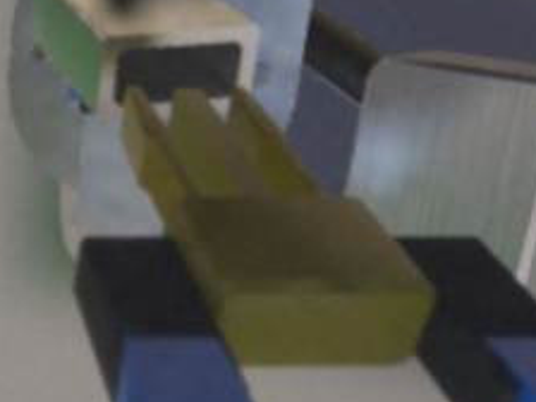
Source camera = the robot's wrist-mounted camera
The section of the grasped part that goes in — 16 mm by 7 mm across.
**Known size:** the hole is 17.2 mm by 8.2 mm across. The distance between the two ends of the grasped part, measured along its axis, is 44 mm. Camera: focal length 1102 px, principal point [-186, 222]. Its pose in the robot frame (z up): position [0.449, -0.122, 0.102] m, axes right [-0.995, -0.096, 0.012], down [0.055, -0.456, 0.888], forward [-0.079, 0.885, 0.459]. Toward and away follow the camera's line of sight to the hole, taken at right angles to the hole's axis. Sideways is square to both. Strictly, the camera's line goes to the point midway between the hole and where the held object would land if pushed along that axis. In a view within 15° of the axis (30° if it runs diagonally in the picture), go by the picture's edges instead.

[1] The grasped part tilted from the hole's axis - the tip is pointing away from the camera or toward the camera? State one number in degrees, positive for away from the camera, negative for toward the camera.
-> 2.6
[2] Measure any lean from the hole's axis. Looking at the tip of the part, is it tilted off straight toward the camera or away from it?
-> Away
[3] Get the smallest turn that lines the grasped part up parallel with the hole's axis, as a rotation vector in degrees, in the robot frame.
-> [3, 0, -6]
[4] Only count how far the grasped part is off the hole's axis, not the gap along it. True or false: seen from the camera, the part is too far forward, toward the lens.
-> True
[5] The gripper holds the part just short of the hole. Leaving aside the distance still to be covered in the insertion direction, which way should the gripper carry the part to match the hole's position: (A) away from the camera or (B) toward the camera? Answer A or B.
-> A
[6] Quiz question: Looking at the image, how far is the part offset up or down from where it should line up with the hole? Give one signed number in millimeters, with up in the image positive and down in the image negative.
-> -3.0 mm
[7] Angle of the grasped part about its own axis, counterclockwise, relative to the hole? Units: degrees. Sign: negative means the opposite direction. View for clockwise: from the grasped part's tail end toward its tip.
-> -2.0
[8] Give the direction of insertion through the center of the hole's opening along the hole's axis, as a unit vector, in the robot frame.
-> [0.00, 1.00, -0.03]
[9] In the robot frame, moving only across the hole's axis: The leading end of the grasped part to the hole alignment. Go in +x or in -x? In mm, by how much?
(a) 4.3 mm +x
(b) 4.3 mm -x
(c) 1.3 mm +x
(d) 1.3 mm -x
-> b
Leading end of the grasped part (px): [181, 112]
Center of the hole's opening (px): [177, 74]
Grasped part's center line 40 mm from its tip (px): [300, 301]
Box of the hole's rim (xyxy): [111, 40, 244, 107]
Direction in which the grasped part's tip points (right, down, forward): [0.01, -0.52, 0.85]
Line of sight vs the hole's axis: 31.6°
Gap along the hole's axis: 12.1 mm
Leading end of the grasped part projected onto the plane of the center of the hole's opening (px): [146, 76]
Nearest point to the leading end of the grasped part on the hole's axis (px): [215, 109]
